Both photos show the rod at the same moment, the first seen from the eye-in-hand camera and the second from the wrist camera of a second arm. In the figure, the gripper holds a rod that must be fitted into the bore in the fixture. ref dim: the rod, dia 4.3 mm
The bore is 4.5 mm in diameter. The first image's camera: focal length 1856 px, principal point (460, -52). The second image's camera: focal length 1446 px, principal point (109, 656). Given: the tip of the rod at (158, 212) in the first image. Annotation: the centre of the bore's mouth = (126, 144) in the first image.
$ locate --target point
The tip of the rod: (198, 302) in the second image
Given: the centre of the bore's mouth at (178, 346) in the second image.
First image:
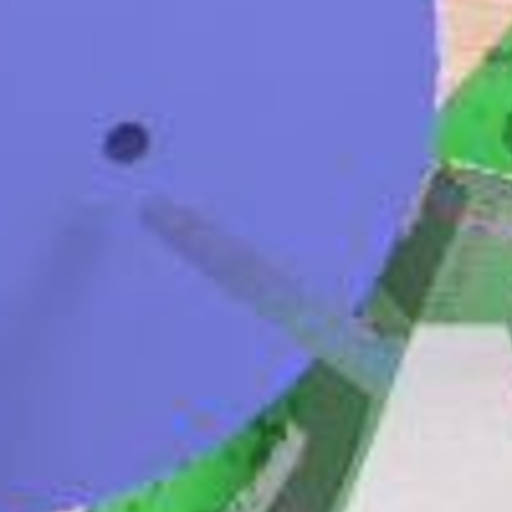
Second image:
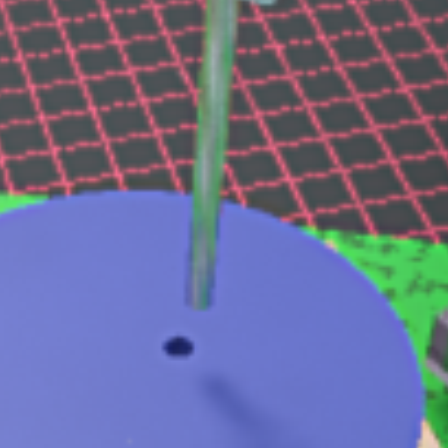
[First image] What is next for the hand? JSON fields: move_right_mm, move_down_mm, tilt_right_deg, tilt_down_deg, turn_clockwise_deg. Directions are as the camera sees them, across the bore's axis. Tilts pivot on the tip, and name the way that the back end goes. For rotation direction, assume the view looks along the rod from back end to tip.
{"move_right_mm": -0.2, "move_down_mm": -2.9, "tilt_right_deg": -12, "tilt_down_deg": 3, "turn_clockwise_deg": 0}
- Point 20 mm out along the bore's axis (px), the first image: (186, 232)
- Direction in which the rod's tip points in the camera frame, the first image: [-0.60, -0.22, 0.77]
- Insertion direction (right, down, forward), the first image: [-0.42, -0.31, 0.85]
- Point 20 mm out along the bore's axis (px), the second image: (181, 242)
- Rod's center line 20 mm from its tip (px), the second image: (208, 172)
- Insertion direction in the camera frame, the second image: [0.02, 0.56, 0.83]
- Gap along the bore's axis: 10 mm
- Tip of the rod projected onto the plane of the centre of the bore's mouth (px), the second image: (196, 352)
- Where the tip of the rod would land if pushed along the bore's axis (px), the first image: (130, 170)

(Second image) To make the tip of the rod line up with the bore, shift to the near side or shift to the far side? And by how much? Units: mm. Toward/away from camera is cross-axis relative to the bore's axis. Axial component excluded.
1 mm to the far side

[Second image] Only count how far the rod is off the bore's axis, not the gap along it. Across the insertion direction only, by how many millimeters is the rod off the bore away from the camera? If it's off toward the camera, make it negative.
-1 mm

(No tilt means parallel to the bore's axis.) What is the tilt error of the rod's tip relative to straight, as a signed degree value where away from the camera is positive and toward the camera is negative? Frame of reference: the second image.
-12°

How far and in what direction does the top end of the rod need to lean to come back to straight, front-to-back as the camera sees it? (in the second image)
12° toward the camera
